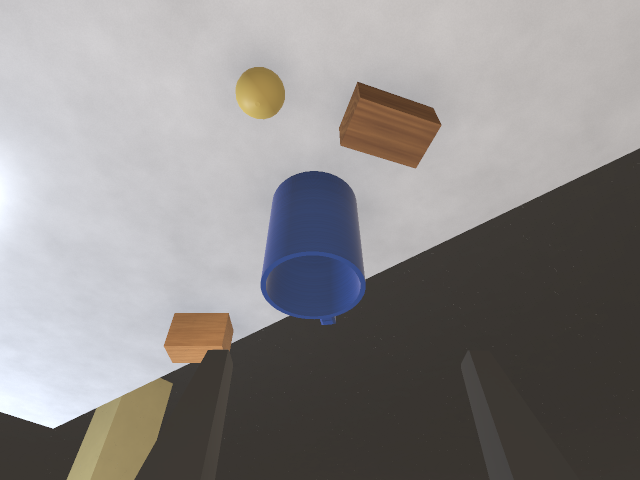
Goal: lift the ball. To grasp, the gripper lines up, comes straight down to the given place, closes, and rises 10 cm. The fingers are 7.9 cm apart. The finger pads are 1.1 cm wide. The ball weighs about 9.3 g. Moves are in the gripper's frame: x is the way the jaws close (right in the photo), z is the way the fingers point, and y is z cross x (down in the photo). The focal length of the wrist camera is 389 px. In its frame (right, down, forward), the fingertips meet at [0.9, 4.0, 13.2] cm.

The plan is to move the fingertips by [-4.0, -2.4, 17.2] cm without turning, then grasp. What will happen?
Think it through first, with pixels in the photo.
Open fingertips: [206, 83] and [334, 84]
Their height above the table: 1.7 cm
Way in: clear.
The fingers overlap it by 1.4 cm from their tips.
Width at the pads: 3.0 cm
Once gripped, the pads press on it about 15° from head-on.
Weight: about 9.3 g
Center of mass: [260, 93], 0.7 cm horizontally from the middle of where it's gripped
The pads can hold that.
Answer: It's held firmly, and lifts cleanly.

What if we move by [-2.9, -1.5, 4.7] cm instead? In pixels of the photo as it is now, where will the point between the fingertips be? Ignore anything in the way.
[270, 230]

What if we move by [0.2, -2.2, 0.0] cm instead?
[358, 318]

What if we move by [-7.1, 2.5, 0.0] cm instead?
[158, 390]

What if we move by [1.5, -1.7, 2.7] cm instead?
[389, 263]
